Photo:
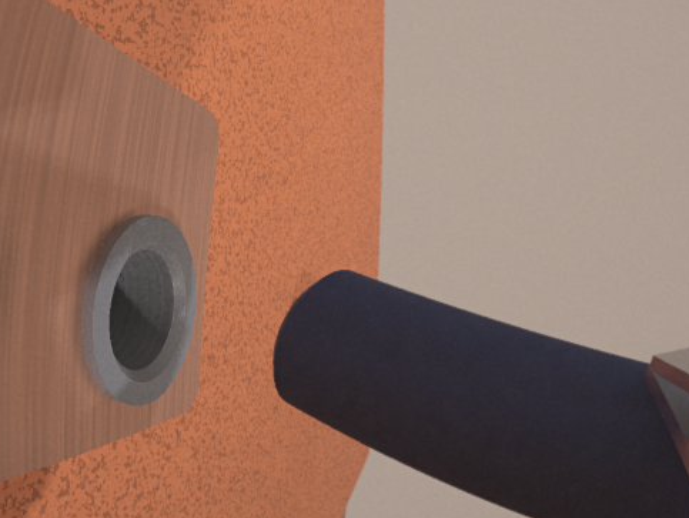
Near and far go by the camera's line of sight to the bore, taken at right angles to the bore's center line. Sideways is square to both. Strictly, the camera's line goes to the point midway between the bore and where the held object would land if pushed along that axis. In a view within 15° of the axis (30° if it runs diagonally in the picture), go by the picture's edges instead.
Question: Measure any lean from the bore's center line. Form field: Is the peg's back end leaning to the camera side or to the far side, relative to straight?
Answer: The back end leans 19° to the camera side.
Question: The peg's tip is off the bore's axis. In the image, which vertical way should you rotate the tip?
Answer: Down
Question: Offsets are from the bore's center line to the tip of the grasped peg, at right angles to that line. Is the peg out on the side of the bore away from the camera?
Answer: No
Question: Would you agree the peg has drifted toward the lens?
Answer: Yes
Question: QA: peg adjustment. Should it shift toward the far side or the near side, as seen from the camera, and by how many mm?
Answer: Far side, 11 mm
